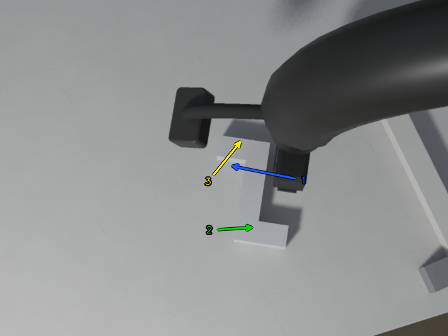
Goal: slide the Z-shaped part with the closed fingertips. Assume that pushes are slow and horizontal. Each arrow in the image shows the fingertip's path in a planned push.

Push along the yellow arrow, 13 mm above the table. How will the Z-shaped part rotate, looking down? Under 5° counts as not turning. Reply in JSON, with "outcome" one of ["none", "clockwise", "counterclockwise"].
{"outcome": "clockwise"}
